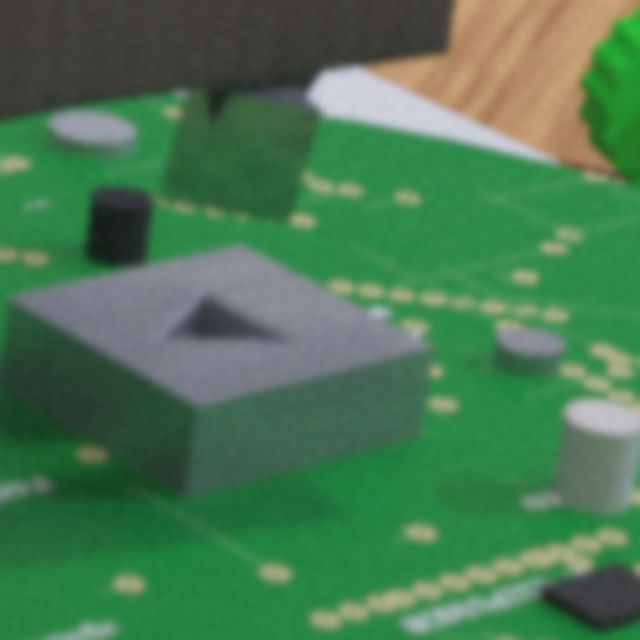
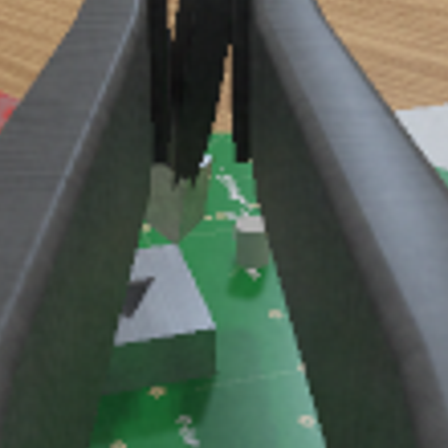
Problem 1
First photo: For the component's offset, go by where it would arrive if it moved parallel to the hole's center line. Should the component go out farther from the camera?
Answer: Yes
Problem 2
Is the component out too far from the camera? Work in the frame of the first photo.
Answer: No
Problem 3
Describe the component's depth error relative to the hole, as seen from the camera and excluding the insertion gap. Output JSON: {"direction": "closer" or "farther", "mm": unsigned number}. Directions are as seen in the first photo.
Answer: {"direction": "closer", "mm": 9}
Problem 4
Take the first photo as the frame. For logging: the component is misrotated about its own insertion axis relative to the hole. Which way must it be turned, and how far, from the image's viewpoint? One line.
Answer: counterclockwise 6 degrees
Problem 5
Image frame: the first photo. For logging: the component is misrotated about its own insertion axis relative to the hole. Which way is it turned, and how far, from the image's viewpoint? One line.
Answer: clockwise 6 degrees
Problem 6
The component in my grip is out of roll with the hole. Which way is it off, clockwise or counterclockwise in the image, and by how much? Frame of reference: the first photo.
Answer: Clockwise, by 6°.
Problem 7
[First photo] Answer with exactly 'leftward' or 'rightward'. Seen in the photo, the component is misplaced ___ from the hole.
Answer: leftward
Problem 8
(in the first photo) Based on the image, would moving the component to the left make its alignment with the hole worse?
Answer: Yes
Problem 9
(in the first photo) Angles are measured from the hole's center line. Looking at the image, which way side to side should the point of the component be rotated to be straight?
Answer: Right
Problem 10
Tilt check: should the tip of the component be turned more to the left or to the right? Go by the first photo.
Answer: right
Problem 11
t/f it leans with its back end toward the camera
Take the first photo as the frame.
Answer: true
